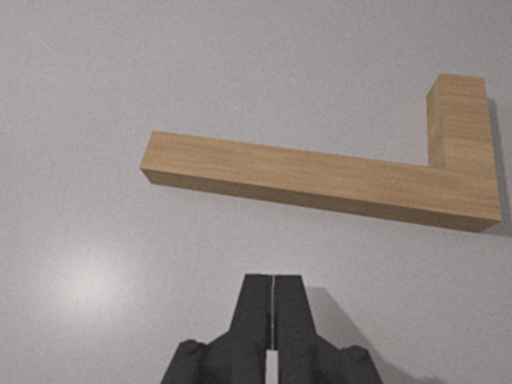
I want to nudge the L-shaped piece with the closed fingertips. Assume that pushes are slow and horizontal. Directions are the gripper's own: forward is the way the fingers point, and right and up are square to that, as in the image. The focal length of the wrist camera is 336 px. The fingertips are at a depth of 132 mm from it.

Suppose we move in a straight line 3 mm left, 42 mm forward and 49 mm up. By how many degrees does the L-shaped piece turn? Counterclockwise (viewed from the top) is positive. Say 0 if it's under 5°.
-19

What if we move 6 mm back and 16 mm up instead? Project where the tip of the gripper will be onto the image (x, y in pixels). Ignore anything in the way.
[273, 261]
